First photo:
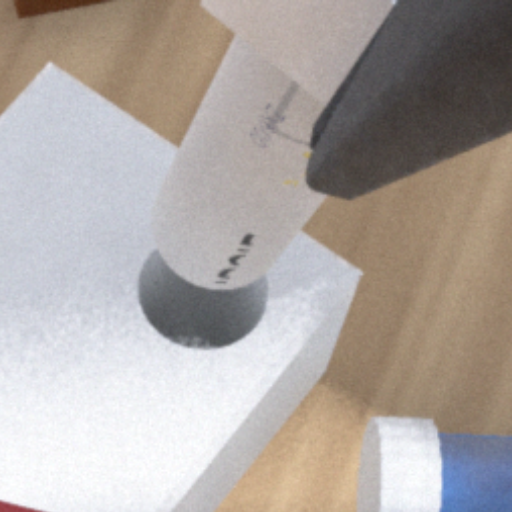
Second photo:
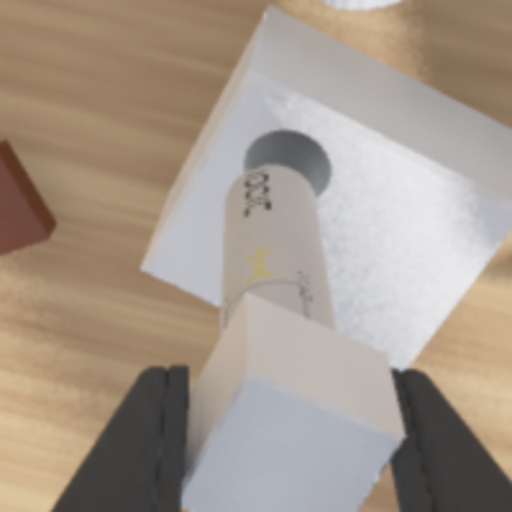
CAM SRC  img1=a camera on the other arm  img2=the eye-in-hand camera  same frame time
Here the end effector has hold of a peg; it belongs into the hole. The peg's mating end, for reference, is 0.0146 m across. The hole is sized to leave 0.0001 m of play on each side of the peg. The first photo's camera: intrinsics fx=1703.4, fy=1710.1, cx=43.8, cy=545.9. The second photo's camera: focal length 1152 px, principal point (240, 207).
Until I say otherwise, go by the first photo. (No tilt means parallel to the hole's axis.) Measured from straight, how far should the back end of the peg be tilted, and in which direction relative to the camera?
8°, away from the camera

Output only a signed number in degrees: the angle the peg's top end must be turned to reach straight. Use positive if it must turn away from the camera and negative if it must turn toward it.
8

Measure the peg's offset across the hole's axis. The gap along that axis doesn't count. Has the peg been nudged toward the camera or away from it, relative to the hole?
Away from it

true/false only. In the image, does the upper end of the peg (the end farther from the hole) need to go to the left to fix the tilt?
true

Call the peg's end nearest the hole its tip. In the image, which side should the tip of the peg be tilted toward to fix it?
Right
